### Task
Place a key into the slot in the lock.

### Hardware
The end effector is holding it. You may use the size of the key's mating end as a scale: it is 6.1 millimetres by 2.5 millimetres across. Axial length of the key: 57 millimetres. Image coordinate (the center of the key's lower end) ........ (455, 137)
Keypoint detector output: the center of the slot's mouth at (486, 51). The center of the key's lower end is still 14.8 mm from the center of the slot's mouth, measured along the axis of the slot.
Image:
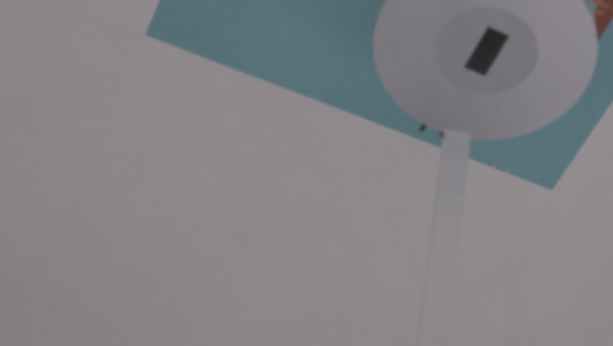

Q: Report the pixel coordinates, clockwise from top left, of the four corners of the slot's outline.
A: (488, 26), (509, 35), (485, 76), (463, 67)
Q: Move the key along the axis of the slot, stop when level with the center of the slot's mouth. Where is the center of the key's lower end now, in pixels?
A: (461, 60)
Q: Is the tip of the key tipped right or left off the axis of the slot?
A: Right
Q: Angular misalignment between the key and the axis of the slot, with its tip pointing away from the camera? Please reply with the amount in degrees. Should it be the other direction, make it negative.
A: -4.6
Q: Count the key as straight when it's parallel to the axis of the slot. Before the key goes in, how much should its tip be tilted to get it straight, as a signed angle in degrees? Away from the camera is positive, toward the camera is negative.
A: +4.6°
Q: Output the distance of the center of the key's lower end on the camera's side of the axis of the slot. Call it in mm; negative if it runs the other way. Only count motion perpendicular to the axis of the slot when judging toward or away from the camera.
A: -1.4
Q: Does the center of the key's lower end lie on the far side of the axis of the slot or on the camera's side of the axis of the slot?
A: Far side
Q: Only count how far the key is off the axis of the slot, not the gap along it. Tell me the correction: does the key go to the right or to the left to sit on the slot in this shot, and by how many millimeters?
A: To the right, 2.9 millimeters
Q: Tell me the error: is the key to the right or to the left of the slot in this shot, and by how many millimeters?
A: To the left, 2.9 millimeters
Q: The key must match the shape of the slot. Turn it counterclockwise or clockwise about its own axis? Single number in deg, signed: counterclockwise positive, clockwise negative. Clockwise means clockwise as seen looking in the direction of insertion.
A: -16.1
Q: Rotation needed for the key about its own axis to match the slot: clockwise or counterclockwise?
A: Clockwise
